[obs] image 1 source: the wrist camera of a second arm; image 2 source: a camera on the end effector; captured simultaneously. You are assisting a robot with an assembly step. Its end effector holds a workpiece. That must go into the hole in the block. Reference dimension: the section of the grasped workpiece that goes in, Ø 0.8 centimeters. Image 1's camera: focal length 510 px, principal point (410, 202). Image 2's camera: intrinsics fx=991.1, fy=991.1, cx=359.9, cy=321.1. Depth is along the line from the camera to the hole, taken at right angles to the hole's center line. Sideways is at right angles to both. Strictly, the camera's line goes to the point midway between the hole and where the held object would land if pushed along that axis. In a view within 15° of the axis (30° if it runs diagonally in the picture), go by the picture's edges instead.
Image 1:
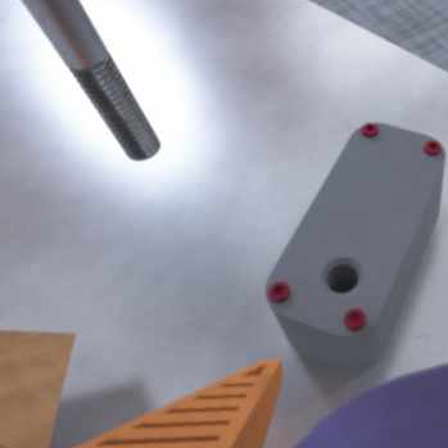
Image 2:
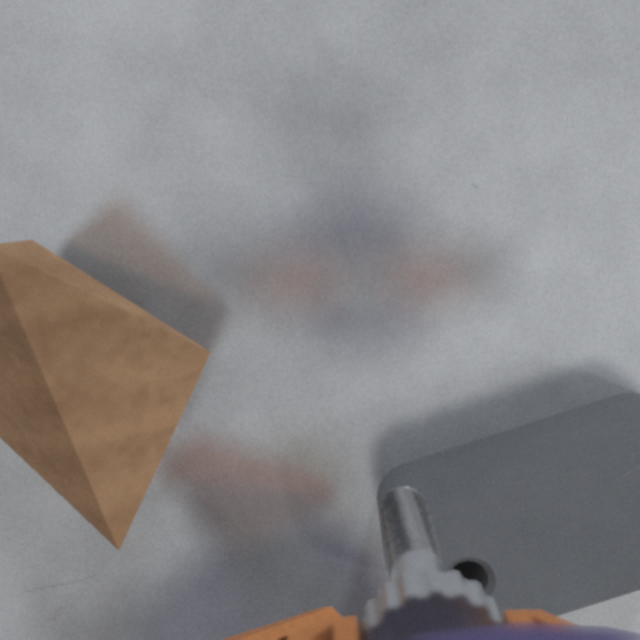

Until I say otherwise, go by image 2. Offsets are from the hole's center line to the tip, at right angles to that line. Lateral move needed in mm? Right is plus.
8.5 mm

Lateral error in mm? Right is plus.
-8.5 mm

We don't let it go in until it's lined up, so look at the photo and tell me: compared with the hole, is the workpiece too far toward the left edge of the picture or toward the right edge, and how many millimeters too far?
Toward the left edge, 8.5 mm

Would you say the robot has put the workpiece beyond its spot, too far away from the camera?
No

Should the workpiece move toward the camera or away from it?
away
